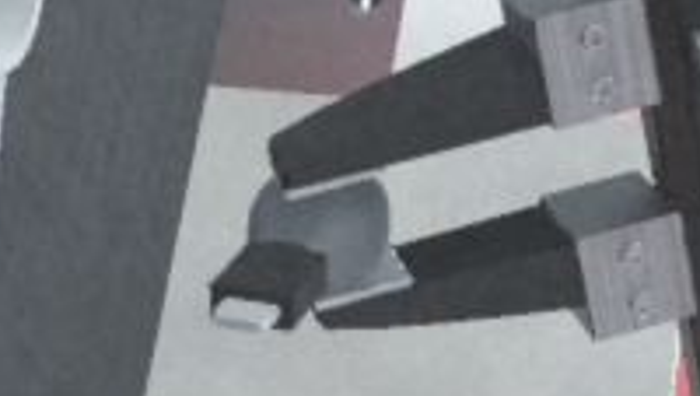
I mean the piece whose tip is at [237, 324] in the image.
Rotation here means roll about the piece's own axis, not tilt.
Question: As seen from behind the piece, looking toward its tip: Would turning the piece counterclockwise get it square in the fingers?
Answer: No

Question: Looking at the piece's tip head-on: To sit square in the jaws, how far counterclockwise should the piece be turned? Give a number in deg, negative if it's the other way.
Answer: 13

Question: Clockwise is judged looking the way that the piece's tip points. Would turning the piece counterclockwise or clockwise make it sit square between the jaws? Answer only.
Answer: Clockwise

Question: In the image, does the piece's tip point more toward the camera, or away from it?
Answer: Toward
